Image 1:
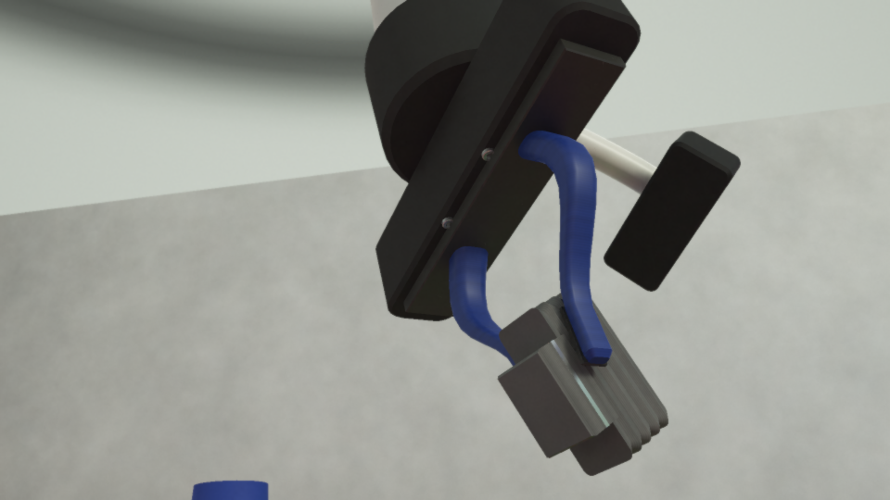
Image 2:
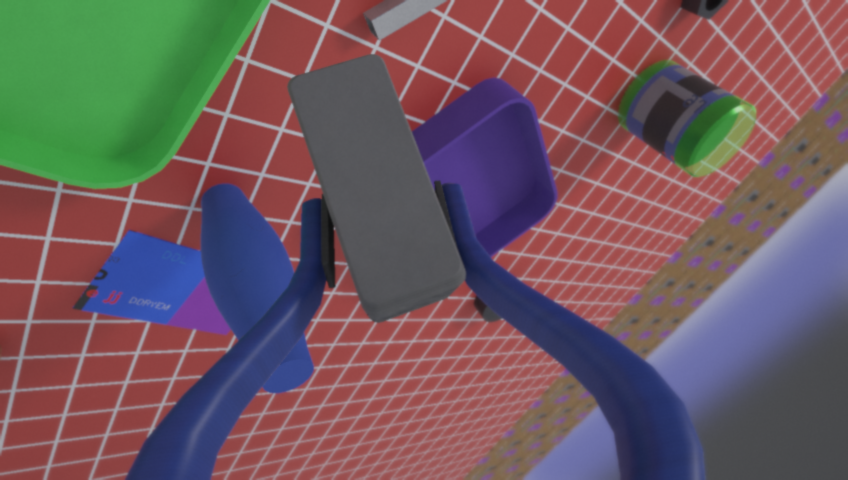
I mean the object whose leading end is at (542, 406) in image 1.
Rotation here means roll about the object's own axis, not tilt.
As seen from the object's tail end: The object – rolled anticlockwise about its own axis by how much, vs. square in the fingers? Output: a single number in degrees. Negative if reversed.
12
